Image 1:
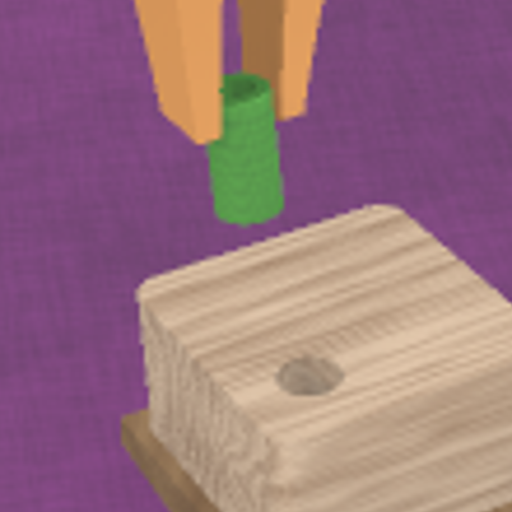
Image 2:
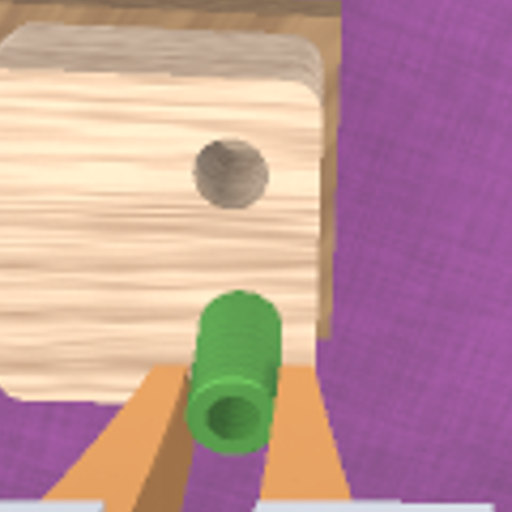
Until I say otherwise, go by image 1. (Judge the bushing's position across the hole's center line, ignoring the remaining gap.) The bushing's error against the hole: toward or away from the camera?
Away

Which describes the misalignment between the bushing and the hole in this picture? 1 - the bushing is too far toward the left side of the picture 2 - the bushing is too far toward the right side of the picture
1

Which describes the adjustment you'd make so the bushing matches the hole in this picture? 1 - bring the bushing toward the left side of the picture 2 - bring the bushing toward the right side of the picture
2
